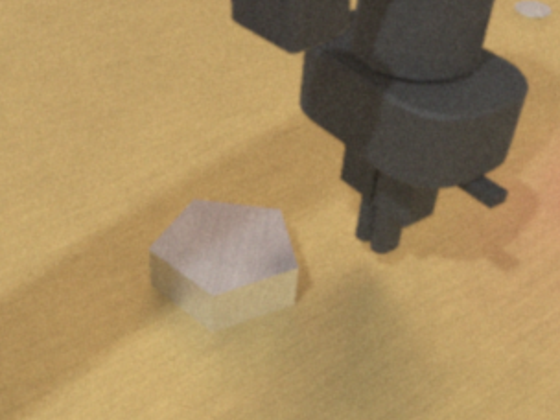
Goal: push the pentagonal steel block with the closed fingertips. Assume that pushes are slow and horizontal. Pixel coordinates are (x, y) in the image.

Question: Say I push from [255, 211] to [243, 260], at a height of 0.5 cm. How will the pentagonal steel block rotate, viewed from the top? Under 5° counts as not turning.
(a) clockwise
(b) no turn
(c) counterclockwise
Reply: a
